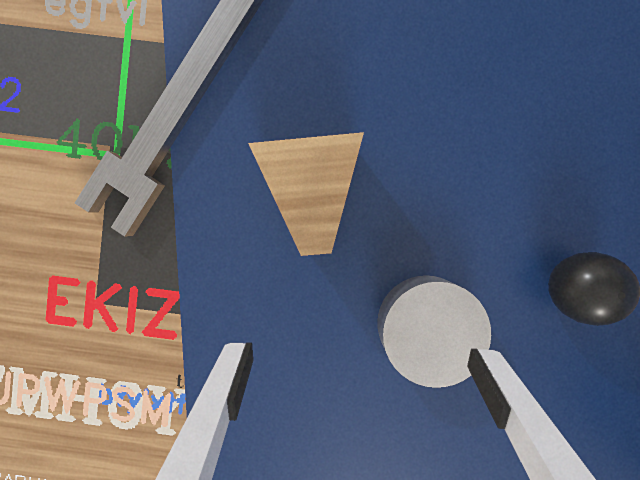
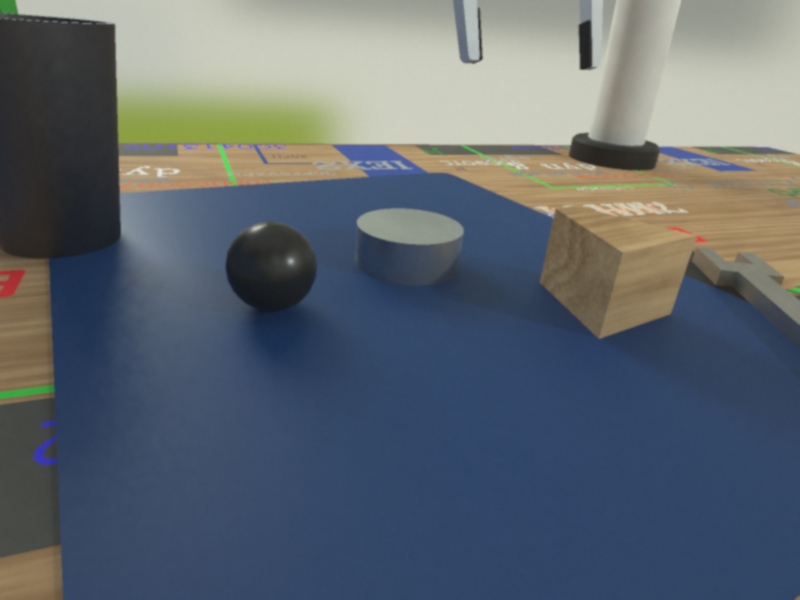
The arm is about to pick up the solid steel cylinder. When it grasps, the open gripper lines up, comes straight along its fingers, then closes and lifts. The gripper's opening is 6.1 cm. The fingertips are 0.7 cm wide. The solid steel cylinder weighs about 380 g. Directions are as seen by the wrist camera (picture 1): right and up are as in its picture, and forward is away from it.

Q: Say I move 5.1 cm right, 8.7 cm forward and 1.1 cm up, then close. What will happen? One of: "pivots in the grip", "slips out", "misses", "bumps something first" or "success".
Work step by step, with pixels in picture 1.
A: Open fingertips: [379, 278] and [495, 281]
Their height above the table: 1.1 cm
Way in: clear.
The fingers overlap it by 1.2 cm from their tips.
They meet a corner or a slope.
That's too steep for friction to hold.
Answer: slips out
